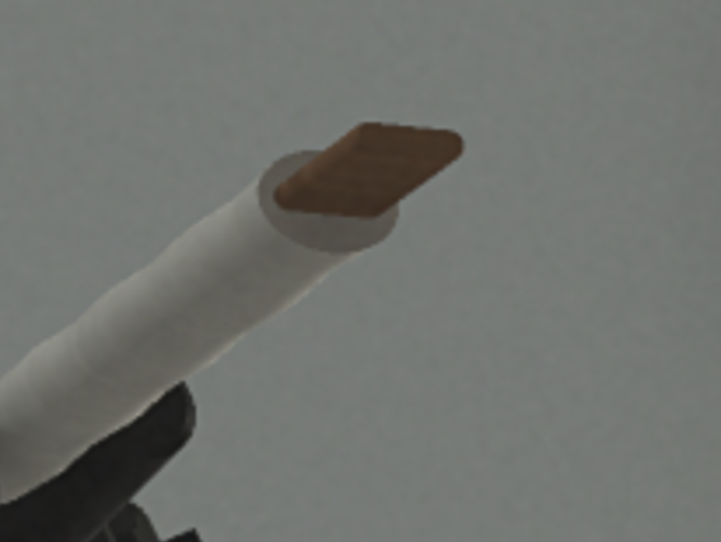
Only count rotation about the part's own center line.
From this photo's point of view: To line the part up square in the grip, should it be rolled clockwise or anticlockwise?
anticlockwise

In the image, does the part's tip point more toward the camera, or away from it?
toward

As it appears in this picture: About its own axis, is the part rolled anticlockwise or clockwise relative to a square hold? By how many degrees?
clockwise, 24°

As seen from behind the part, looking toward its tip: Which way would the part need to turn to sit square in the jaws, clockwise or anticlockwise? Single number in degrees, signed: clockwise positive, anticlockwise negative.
24
